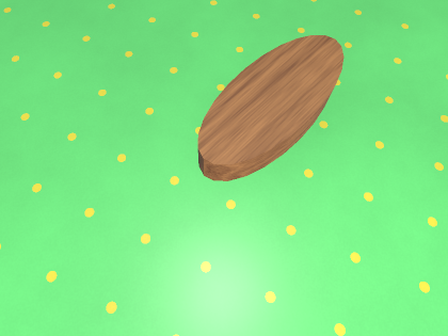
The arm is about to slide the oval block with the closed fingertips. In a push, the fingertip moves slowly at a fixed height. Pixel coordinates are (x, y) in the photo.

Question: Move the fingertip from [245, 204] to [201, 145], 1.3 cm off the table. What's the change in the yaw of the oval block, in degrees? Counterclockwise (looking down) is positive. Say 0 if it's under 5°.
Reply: -22

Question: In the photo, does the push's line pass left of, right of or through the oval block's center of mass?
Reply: Left of it

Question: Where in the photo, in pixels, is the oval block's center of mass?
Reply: [272, 103]
